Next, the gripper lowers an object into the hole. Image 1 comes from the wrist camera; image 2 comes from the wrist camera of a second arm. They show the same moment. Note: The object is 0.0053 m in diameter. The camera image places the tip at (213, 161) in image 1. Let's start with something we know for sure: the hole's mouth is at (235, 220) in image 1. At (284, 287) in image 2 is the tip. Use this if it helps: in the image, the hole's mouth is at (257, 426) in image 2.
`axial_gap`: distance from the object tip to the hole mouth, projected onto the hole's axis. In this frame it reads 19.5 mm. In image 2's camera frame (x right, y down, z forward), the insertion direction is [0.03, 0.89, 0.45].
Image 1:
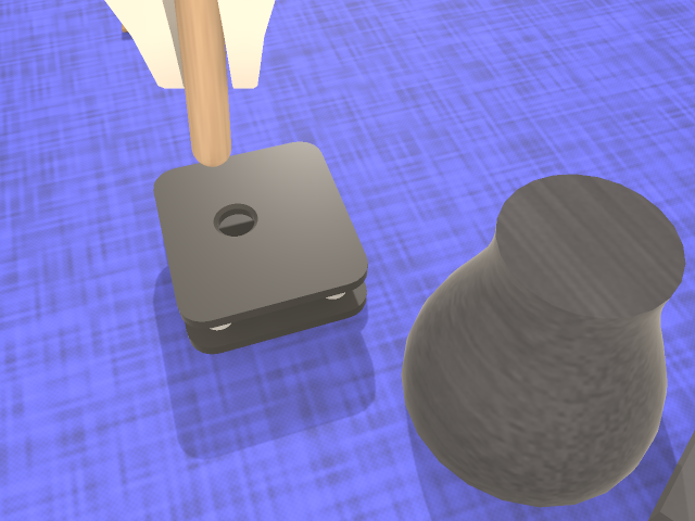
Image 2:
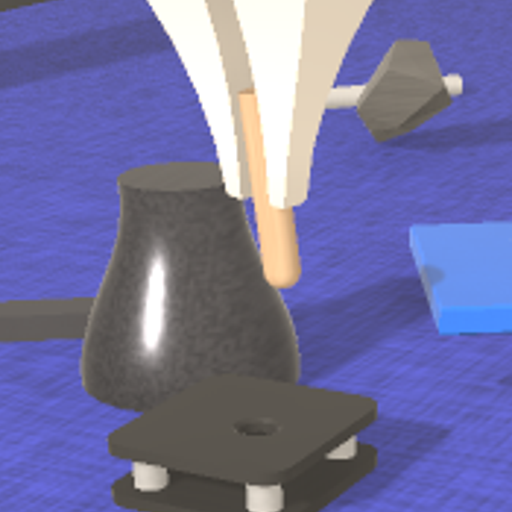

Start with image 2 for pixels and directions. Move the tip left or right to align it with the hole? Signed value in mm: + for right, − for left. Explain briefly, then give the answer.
Tip at (284, 287), hole at (257, 426)
Gap along the axis ≈ 19.5 mm
Pushed straight in, it lands at (288, 415)
Its miss has a component of 31.2 px right
Scale that way ≈ 6.72 px/mm
Offset = 31.2 / 6.72 = 4.6 mm
So: -4.6

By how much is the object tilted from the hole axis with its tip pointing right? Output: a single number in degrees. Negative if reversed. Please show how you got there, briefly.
Tip at (284, 287)
10 mm back along its center line: (275, 219)
If it were straight, that would be at (282, 218)
The difference has a component of 7.7 px left
At about 7.04 px/mm, that's 7.7 / 7.04 = 1.1 mm
Its tail end leans asin(1.1 / 10) = 6° that way, so its tip points right
So: 6

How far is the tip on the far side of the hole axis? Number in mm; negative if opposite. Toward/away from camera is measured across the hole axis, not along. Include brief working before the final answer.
Image 2: tip at (284, 287), hole at (257, 426)
Image 1: tip at (213, 161), hole at (235, 220)
Let g be the gap along the axis, d the offset away from image 2's camera, and s the offset to the right in image 2
s ≈ 4.6 mm
In image 2 it looks 19.7 mm out along the axis: 0.93 g + 0.36 d = 19.7
In image 1 it looks 8.5 mm out along the axis: 0.66 g - 0.62 d - 0.42 s = 8.5
Solving: g = 19.6 mm, d = 4.1 mm
So: 4.1
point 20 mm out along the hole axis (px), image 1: (217, 129)
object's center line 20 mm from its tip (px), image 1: (201, 30)
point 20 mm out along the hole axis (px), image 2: (252, 293)
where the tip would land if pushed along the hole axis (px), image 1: (232, 249)

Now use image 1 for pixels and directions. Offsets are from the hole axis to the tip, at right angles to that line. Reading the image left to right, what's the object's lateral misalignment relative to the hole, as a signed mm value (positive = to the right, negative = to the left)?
-1.6 mm
